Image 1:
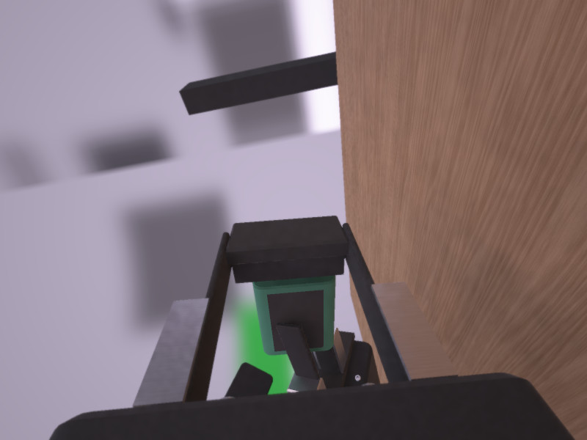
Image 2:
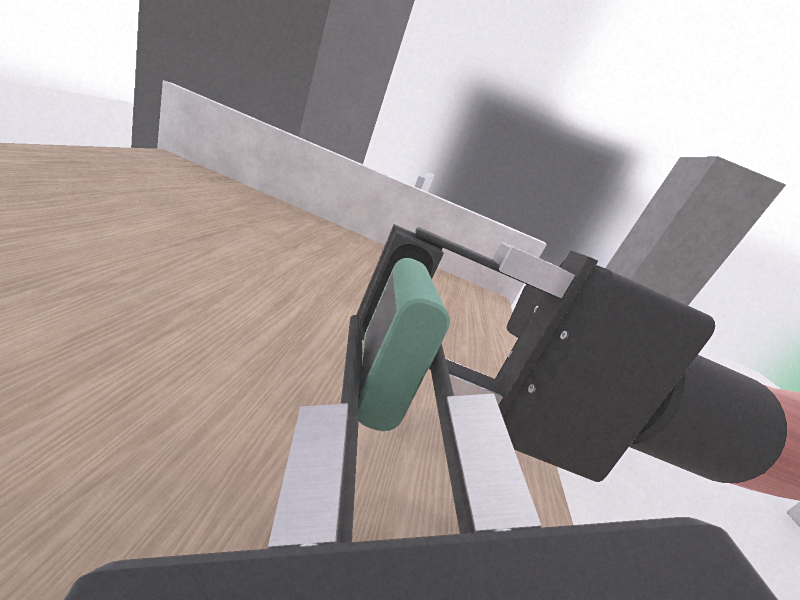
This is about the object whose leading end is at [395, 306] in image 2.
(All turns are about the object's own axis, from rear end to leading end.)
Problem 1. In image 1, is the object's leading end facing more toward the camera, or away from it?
toward
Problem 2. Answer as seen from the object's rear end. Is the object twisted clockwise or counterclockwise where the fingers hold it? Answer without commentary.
clockwise
